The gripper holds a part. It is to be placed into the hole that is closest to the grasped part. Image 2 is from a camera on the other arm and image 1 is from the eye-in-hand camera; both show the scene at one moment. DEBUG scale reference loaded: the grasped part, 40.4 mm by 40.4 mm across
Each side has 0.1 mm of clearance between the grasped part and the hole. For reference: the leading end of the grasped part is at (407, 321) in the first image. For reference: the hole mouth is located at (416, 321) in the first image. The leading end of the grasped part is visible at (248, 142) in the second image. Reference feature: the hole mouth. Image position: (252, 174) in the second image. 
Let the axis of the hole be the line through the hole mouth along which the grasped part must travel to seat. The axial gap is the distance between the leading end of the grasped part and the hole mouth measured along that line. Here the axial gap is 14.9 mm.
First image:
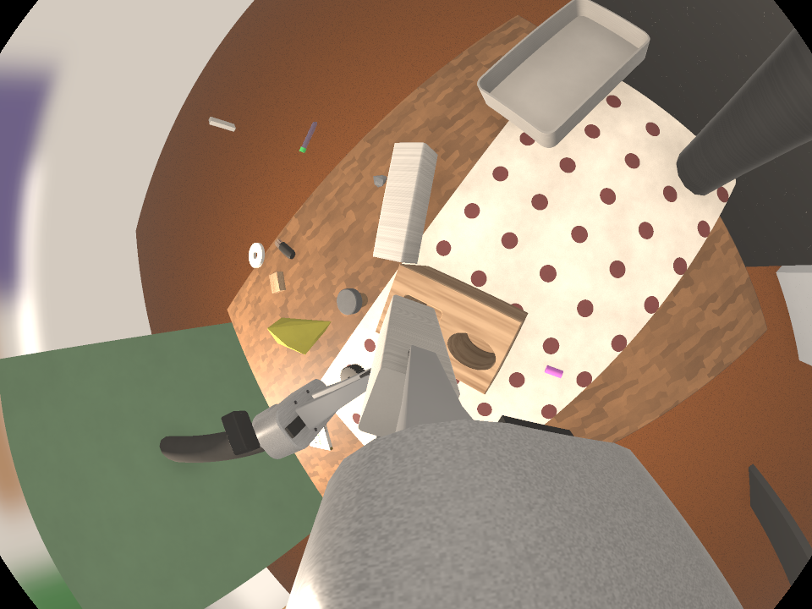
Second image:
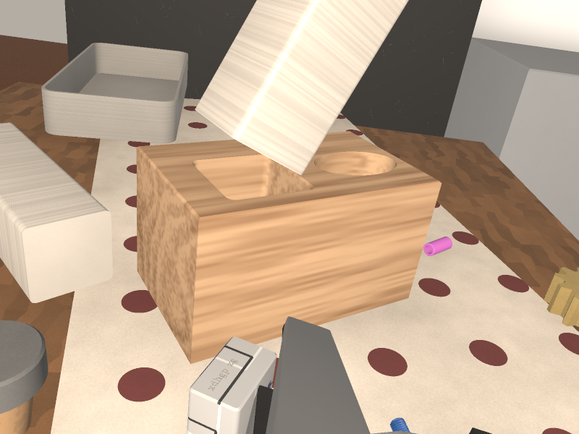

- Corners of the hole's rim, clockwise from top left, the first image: (406, 293), (442, 312), (426, 350), (392, 330)
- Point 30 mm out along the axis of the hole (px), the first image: (401, 326)
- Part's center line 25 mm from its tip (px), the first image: (407, 331)
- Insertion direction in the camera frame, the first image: [0.46, -0.09, 0.88]
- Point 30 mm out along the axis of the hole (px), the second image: (259, 109)
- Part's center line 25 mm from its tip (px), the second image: (277, 91)
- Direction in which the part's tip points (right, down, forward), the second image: [-0.52, 0.84, 0.14]
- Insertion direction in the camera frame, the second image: [-0.13, 0.88, 0.46]
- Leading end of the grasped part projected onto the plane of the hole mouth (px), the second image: (245, 174)
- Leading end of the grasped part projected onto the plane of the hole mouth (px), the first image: (414, 319)
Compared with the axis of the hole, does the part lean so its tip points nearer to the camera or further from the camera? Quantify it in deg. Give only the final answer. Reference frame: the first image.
23° further
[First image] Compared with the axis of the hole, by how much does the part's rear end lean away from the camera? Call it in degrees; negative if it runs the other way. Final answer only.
-23
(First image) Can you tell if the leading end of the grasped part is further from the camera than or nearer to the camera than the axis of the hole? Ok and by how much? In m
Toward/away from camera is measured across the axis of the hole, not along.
0.001 m further
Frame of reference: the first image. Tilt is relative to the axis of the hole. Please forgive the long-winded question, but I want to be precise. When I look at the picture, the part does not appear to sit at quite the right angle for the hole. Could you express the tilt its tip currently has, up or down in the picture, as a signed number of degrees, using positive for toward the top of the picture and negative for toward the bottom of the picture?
+18°
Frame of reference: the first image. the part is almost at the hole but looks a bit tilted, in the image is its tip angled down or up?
its tip is angled up.
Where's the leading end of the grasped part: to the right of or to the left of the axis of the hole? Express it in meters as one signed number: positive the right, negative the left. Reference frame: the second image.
-0.003
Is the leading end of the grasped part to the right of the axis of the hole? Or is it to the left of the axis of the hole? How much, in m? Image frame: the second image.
0.003 m left
